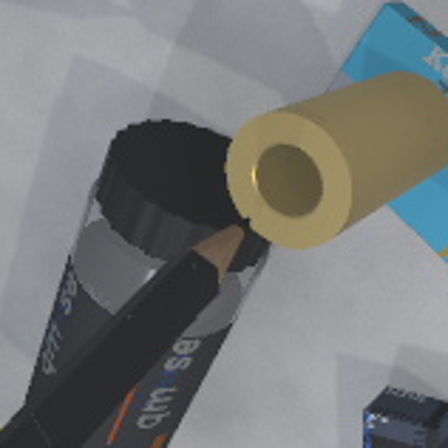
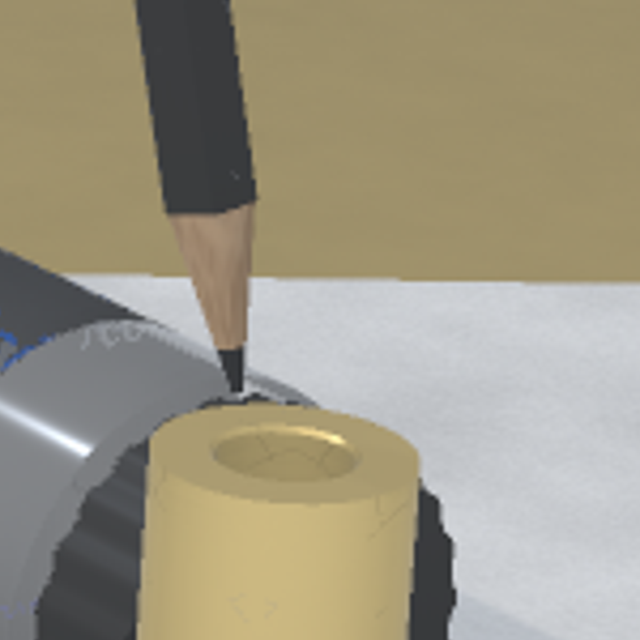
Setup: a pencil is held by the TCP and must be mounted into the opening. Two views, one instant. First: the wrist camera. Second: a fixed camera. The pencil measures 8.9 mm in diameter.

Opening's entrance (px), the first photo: [286, 181]
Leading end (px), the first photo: [248, 219]
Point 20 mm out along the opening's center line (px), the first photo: [214, 217]
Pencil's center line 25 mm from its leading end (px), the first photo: [167, 303]
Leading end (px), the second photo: [237, 391]
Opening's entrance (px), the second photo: [285, 453]
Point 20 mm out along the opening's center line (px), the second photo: [302, 224]
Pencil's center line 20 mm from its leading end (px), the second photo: [205, 166]
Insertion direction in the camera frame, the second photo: [-0.07, 0.96, 0.27]
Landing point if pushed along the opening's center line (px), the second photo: [235, 415]
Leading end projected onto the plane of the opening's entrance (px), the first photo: [255, 215]
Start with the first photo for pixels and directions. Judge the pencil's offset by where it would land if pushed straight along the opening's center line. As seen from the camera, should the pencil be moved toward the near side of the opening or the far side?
near
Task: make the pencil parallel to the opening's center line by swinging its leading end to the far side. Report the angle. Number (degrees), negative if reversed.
2
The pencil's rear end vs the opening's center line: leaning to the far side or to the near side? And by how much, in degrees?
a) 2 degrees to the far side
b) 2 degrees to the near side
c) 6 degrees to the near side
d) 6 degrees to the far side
a
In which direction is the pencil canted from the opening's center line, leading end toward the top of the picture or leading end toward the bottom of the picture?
Up
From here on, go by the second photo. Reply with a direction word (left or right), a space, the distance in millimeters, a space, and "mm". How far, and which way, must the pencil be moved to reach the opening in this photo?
right 4.4 mm
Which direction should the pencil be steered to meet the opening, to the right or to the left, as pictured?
It should be steered to the right.
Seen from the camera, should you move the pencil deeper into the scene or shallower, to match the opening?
Shallower
